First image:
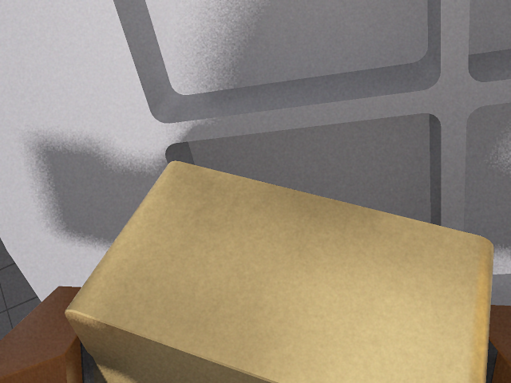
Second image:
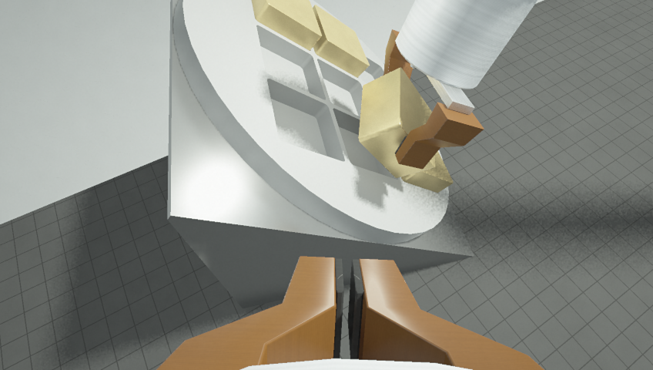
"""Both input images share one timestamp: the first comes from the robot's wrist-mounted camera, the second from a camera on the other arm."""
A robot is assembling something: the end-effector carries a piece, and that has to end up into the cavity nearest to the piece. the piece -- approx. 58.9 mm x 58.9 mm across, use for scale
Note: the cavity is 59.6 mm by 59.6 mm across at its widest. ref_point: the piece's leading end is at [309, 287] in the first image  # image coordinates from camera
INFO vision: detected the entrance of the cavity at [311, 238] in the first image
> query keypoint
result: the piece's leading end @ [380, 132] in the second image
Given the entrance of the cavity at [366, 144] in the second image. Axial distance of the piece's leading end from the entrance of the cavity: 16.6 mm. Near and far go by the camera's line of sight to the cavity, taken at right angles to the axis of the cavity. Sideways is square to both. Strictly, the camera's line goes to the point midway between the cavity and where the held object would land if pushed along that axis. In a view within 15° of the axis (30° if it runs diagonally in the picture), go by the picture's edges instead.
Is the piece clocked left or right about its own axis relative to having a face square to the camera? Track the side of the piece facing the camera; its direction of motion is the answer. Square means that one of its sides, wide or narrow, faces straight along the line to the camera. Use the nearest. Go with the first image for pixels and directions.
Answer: Left
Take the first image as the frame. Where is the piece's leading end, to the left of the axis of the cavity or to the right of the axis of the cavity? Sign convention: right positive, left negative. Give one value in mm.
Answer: 0.1
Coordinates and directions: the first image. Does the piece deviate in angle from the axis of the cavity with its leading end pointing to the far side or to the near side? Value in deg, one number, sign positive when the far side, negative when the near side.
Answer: -13
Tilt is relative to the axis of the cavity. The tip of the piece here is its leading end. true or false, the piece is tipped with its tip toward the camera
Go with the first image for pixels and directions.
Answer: true
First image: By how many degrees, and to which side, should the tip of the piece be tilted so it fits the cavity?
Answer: 13° to the left
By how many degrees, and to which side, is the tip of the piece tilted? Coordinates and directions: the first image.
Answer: 13° to the right
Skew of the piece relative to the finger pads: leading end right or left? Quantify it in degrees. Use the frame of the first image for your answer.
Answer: Right, 19 degrees
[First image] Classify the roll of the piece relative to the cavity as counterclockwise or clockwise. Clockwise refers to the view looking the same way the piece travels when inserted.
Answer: Clockwise
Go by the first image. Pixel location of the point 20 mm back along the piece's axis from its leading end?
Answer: [279, 372]
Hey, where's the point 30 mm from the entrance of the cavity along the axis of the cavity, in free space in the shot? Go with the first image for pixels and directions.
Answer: [305, 336]
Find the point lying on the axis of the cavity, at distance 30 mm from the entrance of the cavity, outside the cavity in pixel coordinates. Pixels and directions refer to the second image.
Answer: [392, 122]
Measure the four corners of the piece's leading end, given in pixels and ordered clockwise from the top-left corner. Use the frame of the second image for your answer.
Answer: [362, 83], [397, 125], [397, 179], [358, 140]
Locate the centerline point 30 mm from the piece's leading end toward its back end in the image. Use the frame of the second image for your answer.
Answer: [414, 119]
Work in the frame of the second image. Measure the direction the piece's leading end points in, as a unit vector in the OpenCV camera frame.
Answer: [-0.79, 0.24, 0.57]
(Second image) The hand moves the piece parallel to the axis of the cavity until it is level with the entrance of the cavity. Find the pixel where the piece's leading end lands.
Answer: [366, 144]
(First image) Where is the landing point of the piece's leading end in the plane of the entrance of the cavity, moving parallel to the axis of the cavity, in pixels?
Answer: [312, 238]
